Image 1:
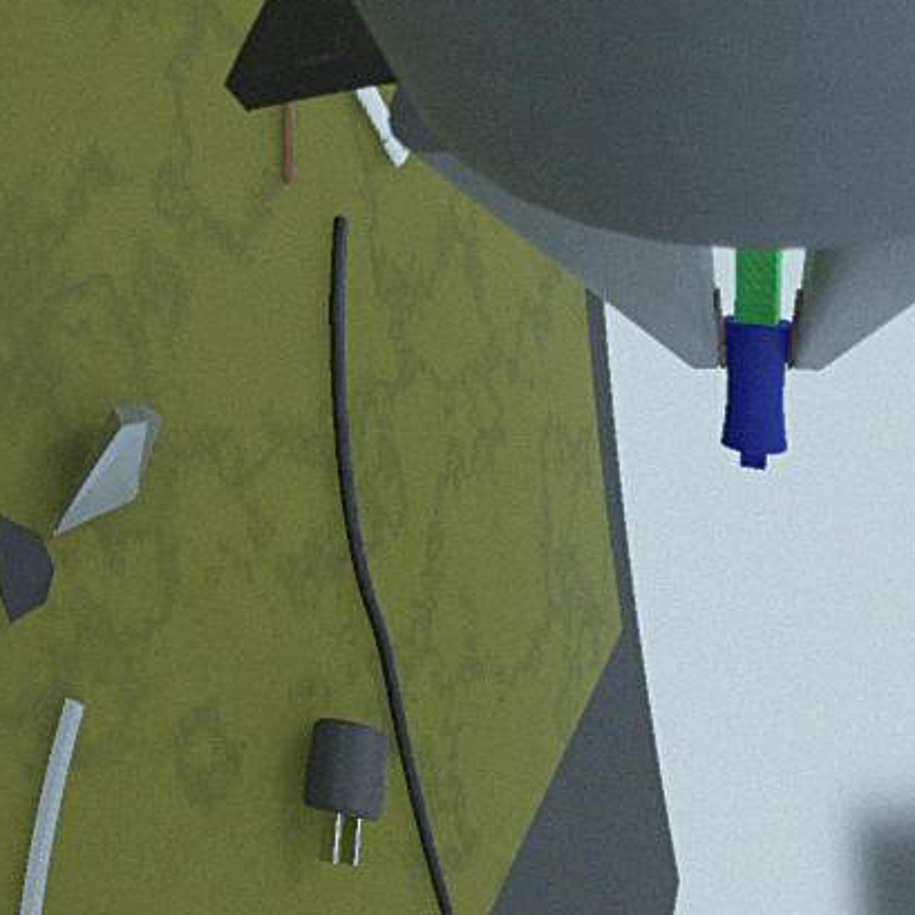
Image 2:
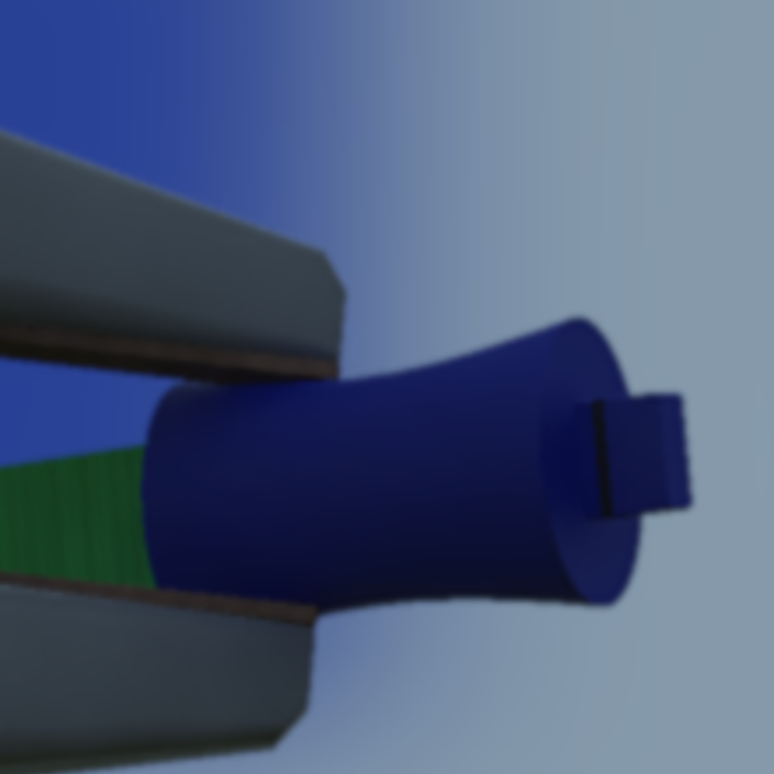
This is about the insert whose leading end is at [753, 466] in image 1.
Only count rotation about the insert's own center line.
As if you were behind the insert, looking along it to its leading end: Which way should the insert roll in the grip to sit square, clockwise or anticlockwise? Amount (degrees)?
Anticlockwise, 15 degrees
